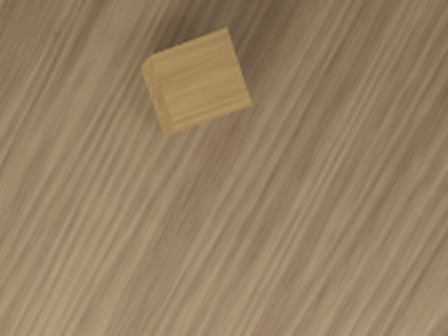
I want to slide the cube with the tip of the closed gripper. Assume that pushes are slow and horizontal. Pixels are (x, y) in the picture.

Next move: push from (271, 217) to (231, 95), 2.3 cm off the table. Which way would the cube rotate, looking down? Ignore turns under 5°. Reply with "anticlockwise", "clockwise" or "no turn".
anticlockwise
